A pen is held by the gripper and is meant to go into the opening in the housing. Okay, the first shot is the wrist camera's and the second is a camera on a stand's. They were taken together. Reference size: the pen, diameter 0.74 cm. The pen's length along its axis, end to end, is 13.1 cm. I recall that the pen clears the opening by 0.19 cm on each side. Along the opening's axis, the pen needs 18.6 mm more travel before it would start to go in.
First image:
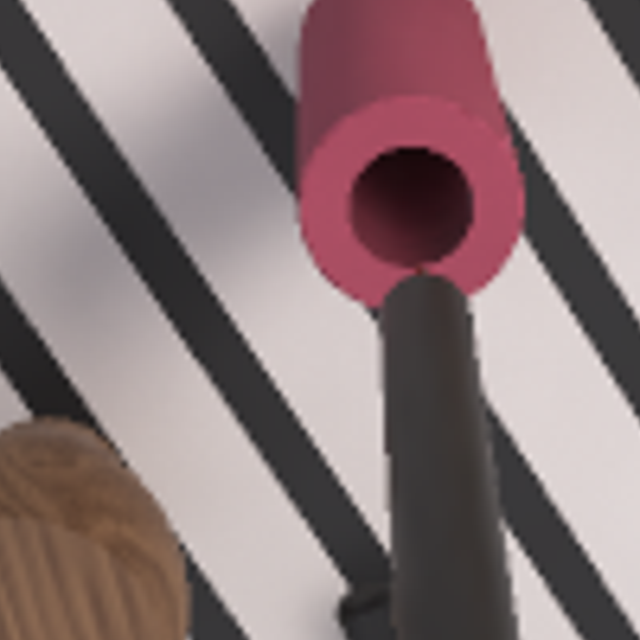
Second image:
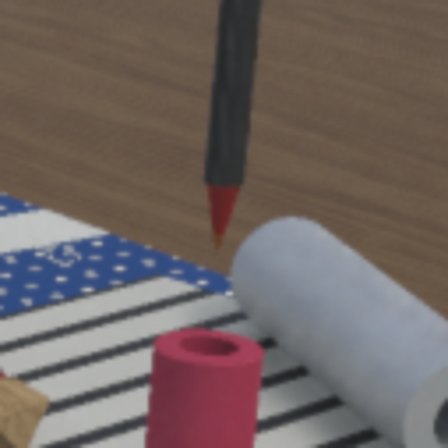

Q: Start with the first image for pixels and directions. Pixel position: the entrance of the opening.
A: [411, 207]

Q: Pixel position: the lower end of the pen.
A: [420, 270]

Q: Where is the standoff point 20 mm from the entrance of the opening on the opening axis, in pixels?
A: [419, 273]

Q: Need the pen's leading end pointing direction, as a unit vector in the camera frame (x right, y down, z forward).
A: [-0.06, -0.33, 0.94]

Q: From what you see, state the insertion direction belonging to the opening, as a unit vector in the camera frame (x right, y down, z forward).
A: [-0.06, -0.33, 0.94]

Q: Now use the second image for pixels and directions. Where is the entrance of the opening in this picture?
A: [208, 345]

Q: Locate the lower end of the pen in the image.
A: [217, 250]

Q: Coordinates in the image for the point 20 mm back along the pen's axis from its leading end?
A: [227, 144]

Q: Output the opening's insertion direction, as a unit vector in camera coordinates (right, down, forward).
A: [-0.02, 0.94, 0.33]

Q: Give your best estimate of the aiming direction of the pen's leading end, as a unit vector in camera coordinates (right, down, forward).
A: [-0.02, 0.95, 0.32]

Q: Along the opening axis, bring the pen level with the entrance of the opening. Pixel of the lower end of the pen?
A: [208, 346]

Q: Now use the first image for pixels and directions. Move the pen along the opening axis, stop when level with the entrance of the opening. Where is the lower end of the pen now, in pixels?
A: [412, 209]

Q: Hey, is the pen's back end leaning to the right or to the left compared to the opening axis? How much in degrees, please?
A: 0.4° left
